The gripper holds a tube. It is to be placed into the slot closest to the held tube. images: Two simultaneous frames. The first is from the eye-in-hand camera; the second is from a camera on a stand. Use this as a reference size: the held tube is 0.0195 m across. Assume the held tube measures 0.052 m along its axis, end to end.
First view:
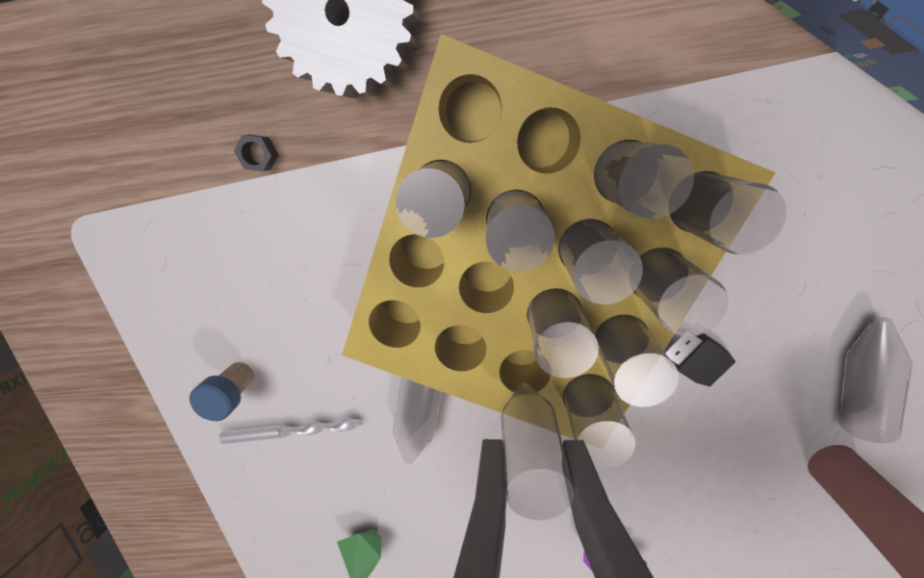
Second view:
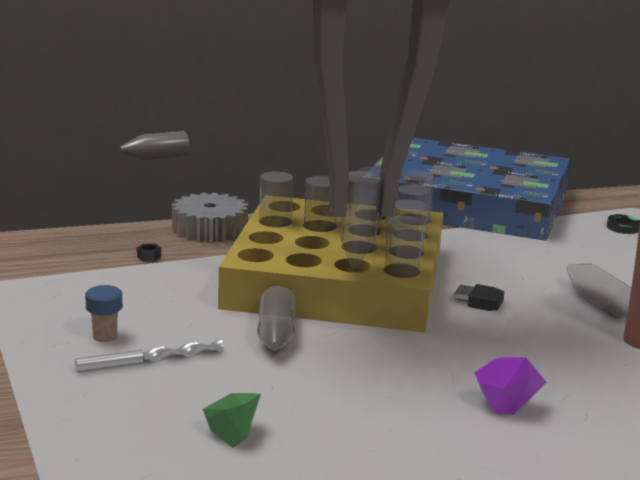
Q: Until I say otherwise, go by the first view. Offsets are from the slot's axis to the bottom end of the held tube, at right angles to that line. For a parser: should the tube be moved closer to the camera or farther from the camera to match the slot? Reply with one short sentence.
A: It should be moved closer to the camera.
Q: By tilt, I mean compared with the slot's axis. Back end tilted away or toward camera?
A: away
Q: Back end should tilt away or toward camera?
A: toward
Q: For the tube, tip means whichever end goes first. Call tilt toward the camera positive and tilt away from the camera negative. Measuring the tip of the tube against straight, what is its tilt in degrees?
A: +2°
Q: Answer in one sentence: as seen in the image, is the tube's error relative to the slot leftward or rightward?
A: Its error is leftward.
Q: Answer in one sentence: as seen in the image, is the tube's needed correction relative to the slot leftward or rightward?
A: Its needed correction is rightward.
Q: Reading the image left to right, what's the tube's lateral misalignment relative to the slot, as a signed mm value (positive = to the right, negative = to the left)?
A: -1.1 mm
